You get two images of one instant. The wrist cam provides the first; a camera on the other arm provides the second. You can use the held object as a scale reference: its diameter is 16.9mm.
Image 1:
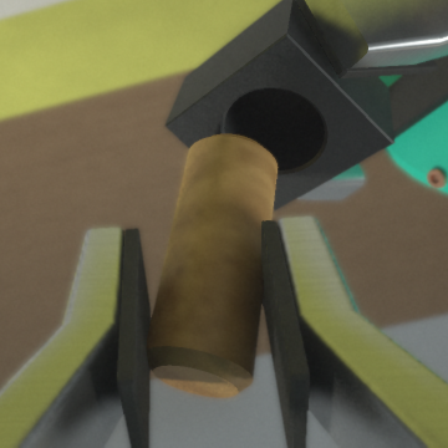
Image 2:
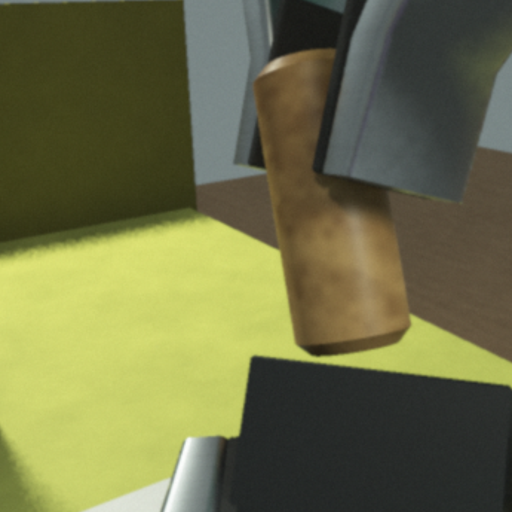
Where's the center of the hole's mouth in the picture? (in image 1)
(273, 132)

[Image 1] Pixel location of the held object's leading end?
(233, 154)

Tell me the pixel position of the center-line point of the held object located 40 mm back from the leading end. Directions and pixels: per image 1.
(196, 371)

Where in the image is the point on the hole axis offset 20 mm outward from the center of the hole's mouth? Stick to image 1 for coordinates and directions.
(261, 200)

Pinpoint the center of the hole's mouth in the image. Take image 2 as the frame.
(400, 377)

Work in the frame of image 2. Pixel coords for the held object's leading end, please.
(355, 348)

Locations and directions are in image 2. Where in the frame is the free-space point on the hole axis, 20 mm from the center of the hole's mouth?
(415, 234)

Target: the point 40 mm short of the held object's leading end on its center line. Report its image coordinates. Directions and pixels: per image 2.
(309, 74)

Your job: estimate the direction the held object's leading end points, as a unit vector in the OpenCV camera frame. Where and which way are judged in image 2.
[0.16, 0.98, -0.06]

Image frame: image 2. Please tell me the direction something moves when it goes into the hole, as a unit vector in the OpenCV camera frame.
[-0.13, 0.97, -0.21]

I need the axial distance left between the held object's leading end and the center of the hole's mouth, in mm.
3.5 mm

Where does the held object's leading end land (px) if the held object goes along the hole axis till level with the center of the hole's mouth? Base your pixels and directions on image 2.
(352, 372)

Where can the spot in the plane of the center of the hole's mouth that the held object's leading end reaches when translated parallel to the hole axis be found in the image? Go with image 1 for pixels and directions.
(235, 143)

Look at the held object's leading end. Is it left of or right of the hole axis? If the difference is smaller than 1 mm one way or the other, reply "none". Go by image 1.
left

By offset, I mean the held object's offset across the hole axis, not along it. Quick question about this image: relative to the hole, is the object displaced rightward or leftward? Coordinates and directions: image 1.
It's displaced leftward.

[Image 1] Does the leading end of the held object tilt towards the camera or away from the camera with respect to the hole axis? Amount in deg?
towards, 19 degrees

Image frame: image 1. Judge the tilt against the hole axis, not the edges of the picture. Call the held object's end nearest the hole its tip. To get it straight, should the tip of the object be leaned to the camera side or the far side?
Lean it 19° to the far side.

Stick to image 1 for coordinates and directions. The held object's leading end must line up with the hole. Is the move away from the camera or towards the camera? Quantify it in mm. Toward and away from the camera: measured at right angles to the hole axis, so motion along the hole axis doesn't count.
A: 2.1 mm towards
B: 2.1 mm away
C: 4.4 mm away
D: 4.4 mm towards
D

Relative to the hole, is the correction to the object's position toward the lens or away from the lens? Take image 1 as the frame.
Toward the lens
